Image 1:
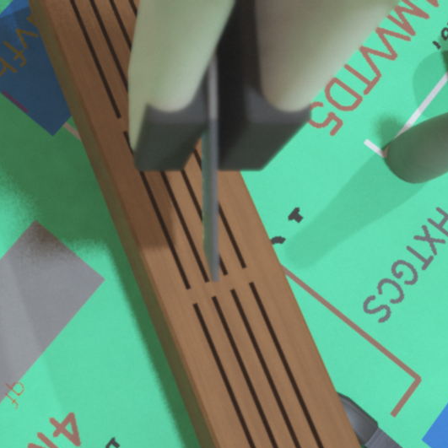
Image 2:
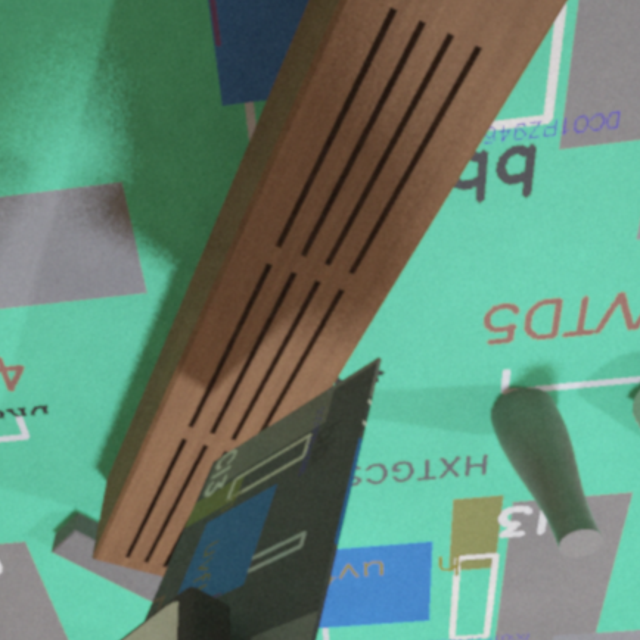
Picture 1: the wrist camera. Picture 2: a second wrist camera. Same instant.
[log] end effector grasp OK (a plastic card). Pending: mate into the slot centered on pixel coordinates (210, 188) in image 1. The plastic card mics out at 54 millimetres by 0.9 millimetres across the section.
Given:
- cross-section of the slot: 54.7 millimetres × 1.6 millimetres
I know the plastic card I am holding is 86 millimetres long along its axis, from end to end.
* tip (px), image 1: (203, 150)
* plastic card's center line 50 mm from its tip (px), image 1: (206, 120)
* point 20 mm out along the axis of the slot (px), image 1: (226, 170)
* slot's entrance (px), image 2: (294, 373)
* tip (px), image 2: (289, 414)
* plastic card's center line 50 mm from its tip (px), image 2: (227, 593)
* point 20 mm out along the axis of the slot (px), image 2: (299, 424)
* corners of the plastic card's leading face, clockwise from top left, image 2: (217, 458), (373, 359), (376, 362), (219, 461)
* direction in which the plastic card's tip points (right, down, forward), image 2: [0.28, -0.60, 0.75]
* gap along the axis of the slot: 2.58 cm
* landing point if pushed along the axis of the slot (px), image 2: (284, 348)
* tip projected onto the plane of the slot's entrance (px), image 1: (186, 175)

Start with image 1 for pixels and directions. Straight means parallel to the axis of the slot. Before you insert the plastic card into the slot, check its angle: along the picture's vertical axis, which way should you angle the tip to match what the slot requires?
Down

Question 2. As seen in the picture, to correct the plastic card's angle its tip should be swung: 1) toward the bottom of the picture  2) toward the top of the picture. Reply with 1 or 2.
1

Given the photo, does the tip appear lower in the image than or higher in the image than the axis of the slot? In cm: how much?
higher, 0.40 cm

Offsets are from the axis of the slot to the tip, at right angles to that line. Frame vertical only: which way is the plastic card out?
Toward the top

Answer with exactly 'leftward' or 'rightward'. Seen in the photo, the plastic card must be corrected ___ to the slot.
rightward

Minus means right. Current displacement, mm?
7.6 mm

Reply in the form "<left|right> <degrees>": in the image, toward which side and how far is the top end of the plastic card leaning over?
left 11

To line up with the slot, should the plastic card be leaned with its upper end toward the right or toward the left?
Its upper end should be leaned toward the right.

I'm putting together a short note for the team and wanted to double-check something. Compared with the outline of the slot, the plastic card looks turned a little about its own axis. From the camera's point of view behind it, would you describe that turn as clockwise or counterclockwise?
Clockwise

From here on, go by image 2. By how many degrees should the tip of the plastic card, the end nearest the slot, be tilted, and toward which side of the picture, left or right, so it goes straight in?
16° to the left
